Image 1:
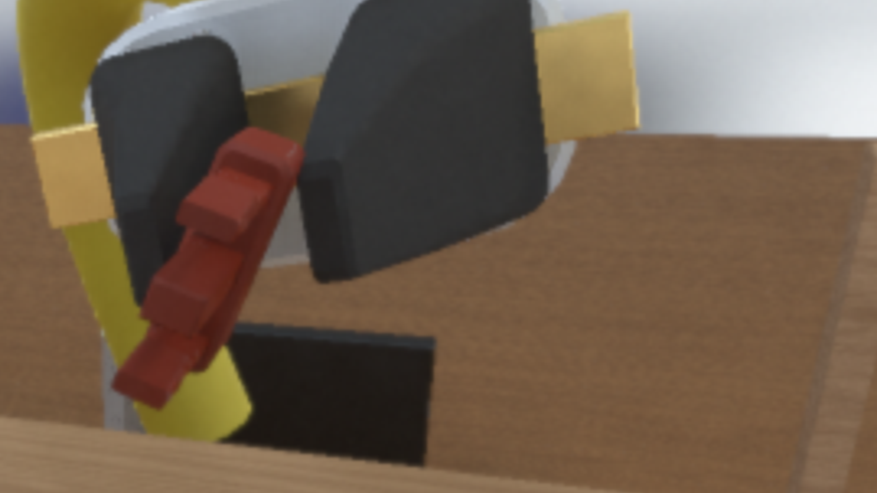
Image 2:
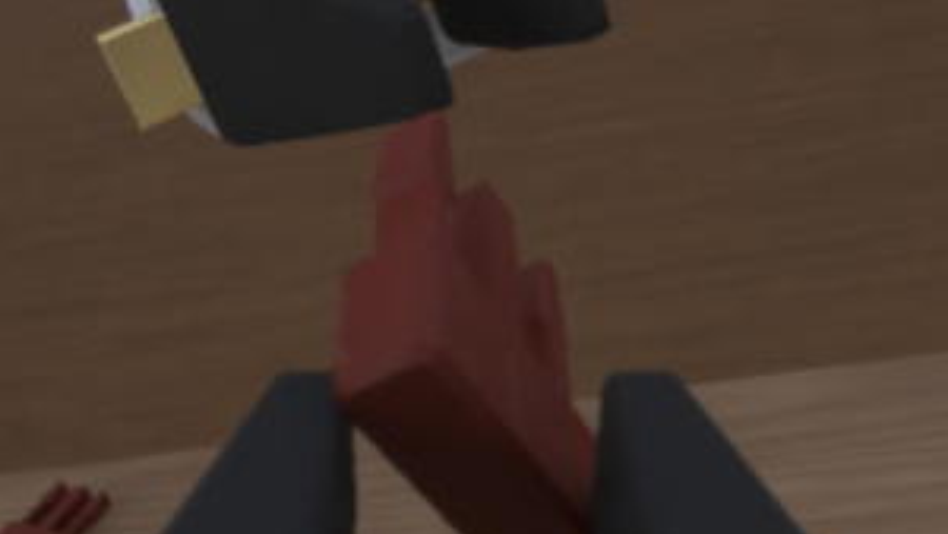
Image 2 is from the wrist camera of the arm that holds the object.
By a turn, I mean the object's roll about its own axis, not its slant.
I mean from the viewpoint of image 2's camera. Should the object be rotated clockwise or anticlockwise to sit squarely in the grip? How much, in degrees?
Clockwise, 31 degrees
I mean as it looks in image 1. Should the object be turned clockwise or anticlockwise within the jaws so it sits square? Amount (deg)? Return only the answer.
Anticlockwise, 31 degrees
